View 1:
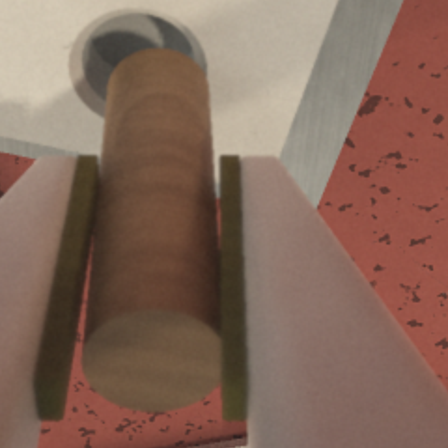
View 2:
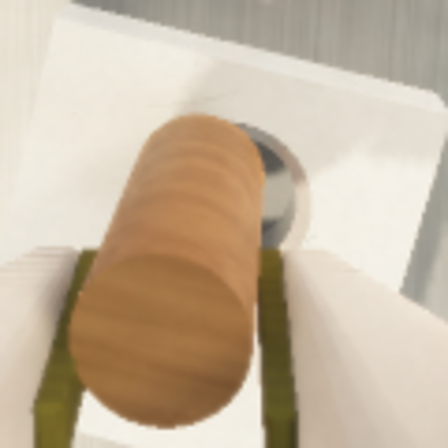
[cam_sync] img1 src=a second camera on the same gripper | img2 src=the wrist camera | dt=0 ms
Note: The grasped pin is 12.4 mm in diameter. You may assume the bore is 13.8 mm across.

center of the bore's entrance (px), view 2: [224, 205]
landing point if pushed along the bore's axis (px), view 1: [158, 91]
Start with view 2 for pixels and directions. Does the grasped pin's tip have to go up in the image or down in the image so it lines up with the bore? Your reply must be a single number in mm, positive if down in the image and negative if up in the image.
+2.9
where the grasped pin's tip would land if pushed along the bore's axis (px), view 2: [199, 175]
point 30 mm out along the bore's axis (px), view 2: [223, 309]
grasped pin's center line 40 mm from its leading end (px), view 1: [154, 329]
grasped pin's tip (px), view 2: [199, 176]
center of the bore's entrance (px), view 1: [137, 69]
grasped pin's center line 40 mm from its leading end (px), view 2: [165, 322]
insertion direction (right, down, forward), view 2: [0.15, -0.19, 0.97]
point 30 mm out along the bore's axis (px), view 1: [118, 231]
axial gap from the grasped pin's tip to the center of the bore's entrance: 0.4 mm
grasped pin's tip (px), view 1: [158, 92]
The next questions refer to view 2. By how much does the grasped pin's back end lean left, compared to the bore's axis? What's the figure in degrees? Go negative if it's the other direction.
+2
